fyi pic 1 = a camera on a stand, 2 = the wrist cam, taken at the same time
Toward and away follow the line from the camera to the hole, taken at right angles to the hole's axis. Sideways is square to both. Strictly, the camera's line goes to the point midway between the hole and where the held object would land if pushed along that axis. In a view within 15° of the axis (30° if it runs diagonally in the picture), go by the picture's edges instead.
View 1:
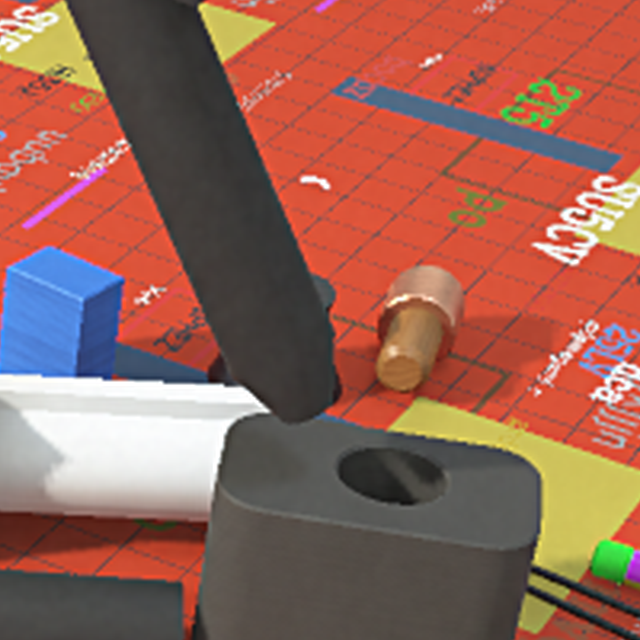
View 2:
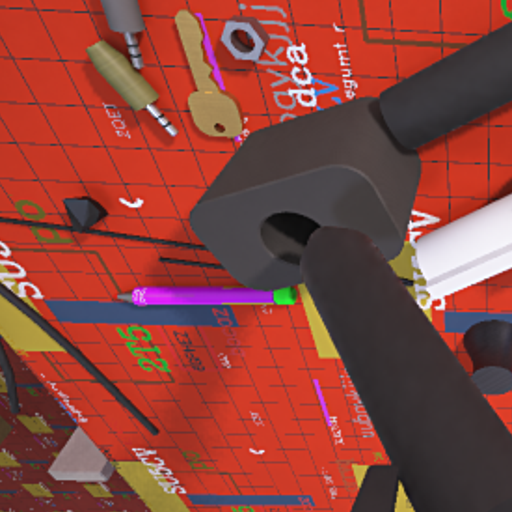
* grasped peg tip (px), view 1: (307, 410)
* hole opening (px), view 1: (393, 473)
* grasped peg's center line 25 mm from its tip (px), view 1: (263, 308)
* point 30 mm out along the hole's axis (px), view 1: (417, 352)
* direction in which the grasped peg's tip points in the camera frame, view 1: [0.43, 0.81, 0.39]
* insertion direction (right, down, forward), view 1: [-0.06, 0.80, 0.60]
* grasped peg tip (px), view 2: (327, 241)
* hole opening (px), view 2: (295, 241)
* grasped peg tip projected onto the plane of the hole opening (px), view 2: (338, 214)
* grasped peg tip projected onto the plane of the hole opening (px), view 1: (296, 471)

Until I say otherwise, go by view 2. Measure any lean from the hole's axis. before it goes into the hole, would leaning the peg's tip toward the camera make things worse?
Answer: no

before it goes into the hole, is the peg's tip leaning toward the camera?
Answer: no

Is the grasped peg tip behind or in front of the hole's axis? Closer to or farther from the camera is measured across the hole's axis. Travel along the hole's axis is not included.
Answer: in front

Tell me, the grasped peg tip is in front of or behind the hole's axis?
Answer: in front

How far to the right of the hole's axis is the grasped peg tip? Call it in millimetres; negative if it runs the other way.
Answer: 9.4

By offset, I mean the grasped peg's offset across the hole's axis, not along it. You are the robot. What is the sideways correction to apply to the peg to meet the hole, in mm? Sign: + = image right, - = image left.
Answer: -9.4 mm

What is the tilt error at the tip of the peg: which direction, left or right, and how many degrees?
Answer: Left, 23°

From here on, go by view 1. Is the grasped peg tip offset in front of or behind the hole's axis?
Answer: in front

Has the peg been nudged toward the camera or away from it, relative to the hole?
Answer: Toward it

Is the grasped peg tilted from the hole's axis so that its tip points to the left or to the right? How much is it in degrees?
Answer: right, 31 deg
